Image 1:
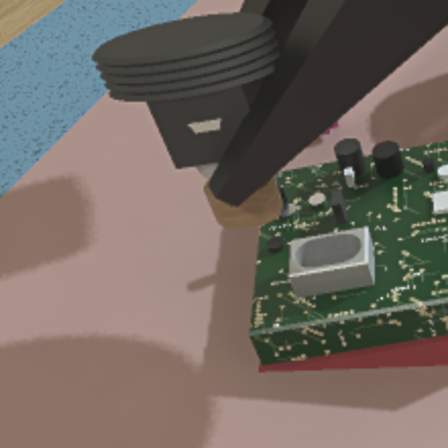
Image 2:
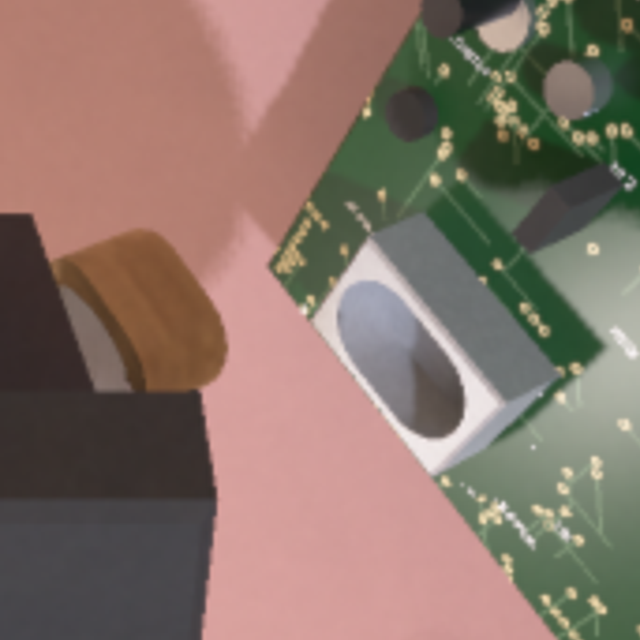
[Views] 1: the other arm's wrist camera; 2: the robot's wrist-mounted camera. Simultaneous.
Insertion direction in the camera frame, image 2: [0.83, -0.37, 0.42]

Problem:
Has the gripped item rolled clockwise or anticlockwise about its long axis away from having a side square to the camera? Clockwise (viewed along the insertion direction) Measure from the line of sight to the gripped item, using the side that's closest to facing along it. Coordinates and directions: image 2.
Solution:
Anticlockwise

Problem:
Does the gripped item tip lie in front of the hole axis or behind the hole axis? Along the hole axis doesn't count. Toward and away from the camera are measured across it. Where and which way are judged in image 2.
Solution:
Behind

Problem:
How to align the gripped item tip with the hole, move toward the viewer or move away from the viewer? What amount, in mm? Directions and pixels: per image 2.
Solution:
6 mm toward
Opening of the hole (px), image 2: (398, 360)
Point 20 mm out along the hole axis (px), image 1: (306, 188)
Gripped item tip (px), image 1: (250, 213)
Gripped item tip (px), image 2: (174, 304)
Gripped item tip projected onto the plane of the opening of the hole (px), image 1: (270, 263)

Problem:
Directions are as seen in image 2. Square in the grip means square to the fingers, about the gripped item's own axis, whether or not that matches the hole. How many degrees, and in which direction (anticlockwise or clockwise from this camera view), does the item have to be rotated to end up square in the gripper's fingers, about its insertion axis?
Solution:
24°, anticlockwise
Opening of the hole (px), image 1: (328, 250)
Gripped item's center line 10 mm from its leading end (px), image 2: (90, 340)
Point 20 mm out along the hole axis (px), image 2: (240, 437)

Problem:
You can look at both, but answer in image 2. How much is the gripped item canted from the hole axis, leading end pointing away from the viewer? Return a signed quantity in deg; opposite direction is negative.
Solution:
0
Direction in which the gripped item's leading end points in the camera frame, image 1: [0.18, 0.66, 0.73]

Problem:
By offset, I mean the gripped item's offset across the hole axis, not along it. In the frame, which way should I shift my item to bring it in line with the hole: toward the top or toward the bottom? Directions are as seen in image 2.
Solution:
bottom
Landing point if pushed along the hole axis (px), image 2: (302, 250)
